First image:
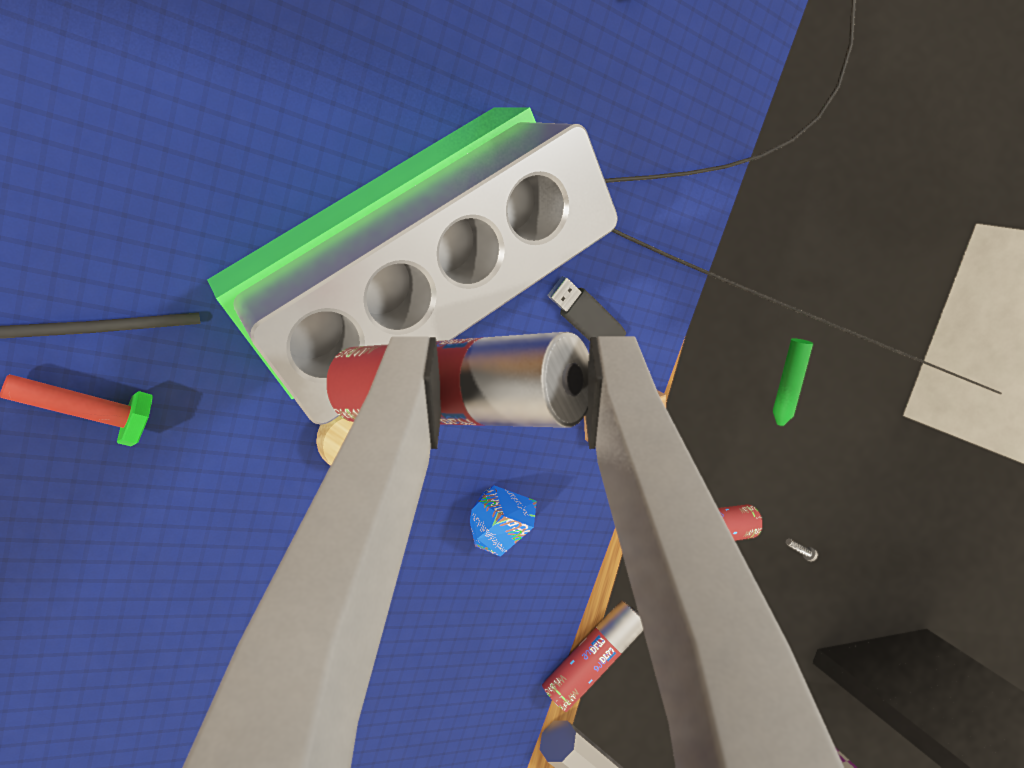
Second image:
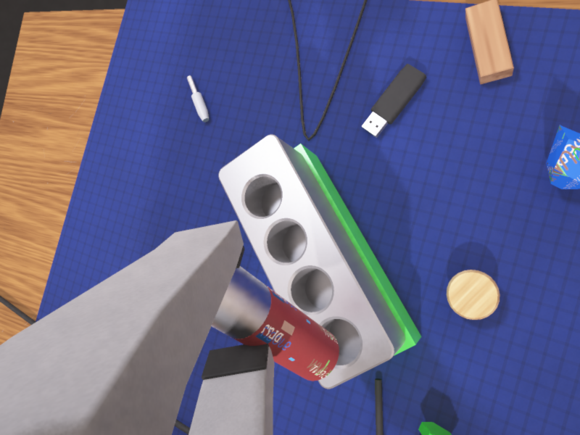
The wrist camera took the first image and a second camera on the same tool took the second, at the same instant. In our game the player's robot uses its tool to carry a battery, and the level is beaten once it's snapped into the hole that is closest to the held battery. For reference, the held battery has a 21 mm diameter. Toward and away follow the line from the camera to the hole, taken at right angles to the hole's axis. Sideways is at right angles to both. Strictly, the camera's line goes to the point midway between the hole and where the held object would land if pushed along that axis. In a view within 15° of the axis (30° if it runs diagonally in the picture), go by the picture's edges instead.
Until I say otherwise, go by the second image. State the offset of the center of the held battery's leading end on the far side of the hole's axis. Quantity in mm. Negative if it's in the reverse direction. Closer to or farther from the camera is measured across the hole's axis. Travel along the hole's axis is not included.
-0.9
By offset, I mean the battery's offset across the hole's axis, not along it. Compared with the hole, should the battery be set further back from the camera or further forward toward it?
Further back
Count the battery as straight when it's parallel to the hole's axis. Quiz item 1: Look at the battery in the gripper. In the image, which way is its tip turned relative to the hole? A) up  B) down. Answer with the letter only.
B
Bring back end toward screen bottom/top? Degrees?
Toward screen bottom, 31°
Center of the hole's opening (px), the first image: (326, 346)
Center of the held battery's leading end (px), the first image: (355, 384)
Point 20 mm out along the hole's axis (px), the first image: (342, 365)
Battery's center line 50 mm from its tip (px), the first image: (498, 381)
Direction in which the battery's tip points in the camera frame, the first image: [-0.80, 0.02, 0.60]
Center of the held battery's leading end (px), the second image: (317, 355)
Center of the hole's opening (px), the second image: (337, 342)
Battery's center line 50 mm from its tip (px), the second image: (241, 305)
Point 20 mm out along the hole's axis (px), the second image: (324, 349)
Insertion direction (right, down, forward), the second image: [0.37, 0.11, 0.92]
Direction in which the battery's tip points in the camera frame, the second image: [0.55, 0.53, 0.64]
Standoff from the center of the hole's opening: 34.0 mm
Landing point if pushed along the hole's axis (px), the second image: (339, 342)
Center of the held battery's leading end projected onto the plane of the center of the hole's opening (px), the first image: (326, 349)
